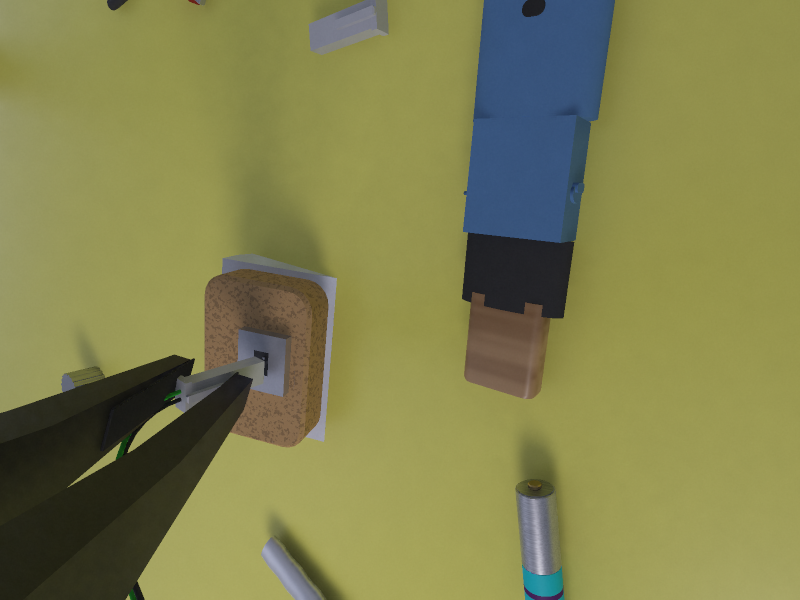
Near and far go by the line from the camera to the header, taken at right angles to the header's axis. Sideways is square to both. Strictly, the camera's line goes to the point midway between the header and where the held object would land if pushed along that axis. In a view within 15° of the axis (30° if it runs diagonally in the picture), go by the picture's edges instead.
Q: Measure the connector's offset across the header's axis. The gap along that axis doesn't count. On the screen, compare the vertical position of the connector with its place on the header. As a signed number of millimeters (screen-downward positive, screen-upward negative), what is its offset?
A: +1.6 mm

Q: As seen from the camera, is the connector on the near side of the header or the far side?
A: near

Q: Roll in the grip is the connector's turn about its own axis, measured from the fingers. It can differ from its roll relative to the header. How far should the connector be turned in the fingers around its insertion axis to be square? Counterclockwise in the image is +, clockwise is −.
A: -14°

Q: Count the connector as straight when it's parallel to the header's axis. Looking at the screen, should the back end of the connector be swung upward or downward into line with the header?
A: downward

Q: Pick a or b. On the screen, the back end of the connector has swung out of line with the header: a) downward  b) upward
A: b

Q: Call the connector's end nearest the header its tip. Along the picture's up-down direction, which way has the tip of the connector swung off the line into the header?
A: Downward

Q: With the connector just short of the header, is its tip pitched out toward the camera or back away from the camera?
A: Out toward the camera

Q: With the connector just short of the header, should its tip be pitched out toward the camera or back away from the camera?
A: Back away from the camera

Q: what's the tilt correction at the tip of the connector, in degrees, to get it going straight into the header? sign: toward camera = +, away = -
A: -16°
